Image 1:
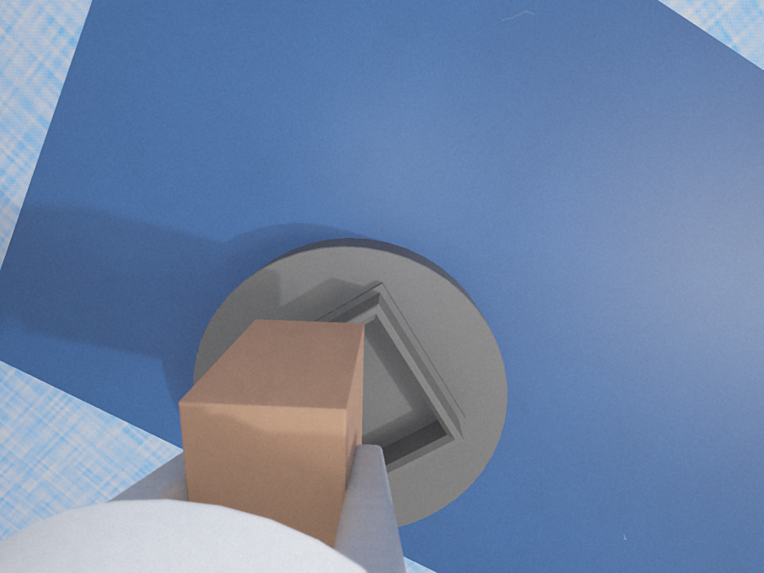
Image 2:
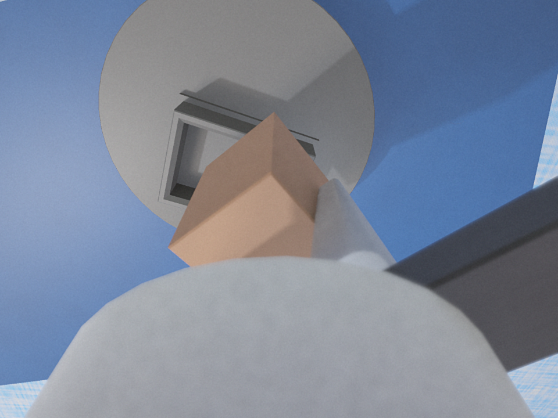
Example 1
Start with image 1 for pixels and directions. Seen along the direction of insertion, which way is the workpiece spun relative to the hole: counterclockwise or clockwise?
It's spun clockwise.

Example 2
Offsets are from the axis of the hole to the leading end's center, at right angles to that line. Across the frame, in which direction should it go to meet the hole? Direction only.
right

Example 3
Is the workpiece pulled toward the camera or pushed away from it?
pulled

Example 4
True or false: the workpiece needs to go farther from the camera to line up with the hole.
True
